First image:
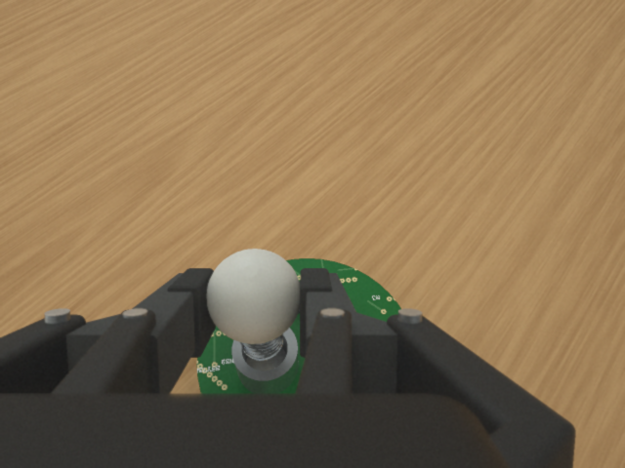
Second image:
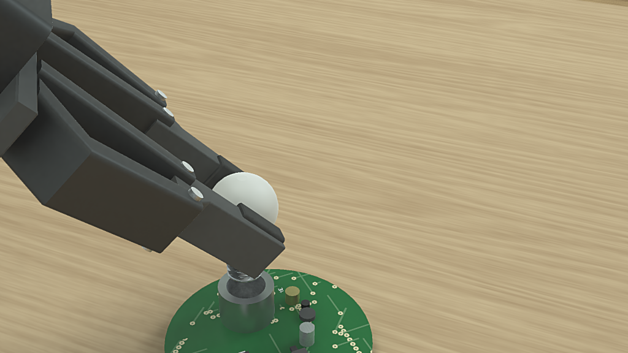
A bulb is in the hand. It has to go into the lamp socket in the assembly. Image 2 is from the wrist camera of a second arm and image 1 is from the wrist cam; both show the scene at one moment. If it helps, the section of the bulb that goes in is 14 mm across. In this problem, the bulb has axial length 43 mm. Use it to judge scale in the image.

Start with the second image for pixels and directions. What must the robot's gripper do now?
It's lined up and straight, so push it straight in.
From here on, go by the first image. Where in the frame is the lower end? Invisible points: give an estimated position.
(262, 340)
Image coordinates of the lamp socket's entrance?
(264, 348)
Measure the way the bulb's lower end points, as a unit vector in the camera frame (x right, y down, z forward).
[0.00, 0.60, 0.80]
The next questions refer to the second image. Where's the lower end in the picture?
(244, 271)
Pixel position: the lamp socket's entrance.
(246, 285)
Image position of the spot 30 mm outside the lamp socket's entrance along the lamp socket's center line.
(243, 222)
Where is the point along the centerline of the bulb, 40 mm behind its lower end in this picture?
(242, 184)
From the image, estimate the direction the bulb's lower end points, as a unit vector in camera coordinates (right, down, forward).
[-0.03, 0.85, 0.53]
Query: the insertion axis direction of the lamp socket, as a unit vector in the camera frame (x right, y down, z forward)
[-0.02, 0.84, 0.53]
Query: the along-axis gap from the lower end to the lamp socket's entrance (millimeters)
6.5 mm
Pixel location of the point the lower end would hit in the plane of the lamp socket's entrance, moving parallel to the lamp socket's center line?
(245, 284)
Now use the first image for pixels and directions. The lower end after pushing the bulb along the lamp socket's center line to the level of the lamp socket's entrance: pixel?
(263, 348)
